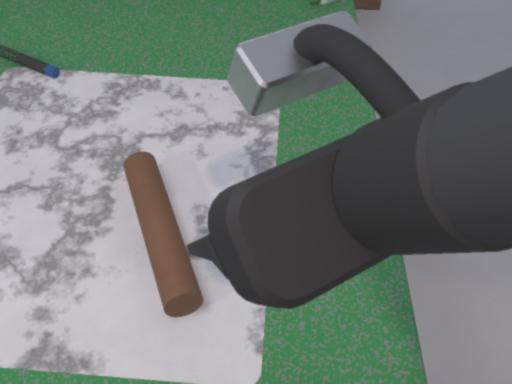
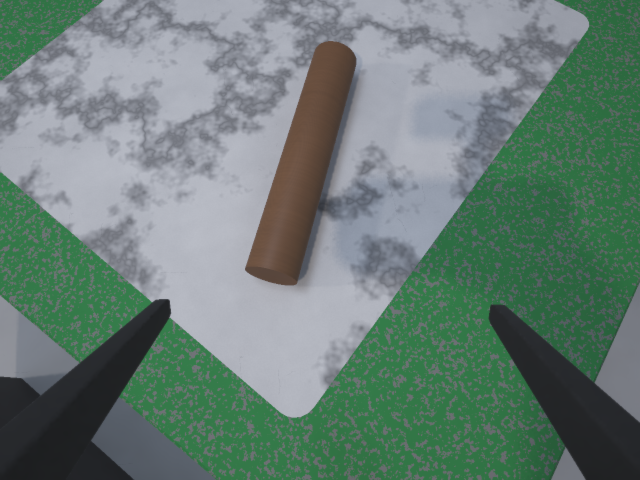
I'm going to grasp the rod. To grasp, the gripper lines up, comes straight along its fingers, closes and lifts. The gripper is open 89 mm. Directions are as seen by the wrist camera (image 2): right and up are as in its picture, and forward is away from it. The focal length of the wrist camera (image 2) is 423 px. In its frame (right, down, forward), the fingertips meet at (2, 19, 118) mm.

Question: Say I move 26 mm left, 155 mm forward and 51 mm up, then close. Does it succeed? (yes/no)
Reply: no

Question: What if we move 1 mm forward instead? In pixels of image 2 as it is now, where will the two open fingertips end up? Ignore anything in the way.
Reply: (172, 305) and (487, 311)

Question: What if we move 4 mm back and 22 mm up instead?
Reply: (165, 227) and (495, 231)

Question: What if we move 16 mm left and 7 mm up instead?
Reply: (115, 283) and (433, 288)

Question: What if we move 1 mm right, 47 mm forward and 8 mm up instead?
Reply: (215, 268) and (443, 271)

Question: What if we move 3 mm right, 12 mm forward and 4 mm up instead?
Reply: (194, 286) and (483, 290)
